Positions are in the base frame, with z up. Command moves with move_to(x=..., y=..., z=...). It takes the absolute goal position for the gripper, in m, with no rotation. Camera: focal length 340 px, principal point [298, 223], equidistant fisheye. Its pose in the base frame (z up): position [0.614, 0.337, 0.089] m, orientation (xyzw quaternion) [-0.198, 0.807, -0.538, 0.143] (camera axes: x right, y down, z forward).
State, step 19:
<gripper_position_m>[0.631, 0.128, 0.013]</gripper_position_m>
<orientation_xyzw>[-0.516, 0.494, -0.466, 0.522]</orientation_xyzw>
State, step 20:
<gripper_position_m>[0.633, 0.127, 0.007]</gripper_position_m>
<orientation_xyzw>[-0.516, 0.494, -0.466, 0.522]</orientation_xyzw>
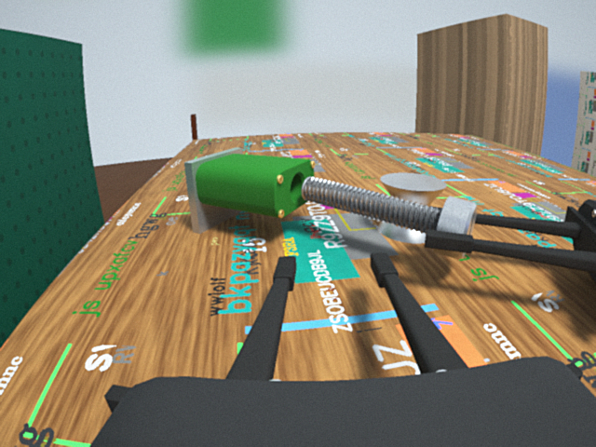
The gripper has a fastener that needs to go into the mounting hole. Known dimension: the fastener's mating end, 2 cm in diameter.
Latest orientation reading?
[-0.516, 0.494, -0.466, 0.522]
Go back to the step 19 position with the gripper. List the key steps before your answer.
Now at [0.633, 0.127, 0.007]
Move by [-0.002, 0.001, 0.006]
x: 0.633 - 0.002 = 0.631
y: 0.127 + 0.001 = 0.128
z: 0.007 + 0.006 = 0.013
=> move_to(x=0.631, y=0.128, z=0.013)
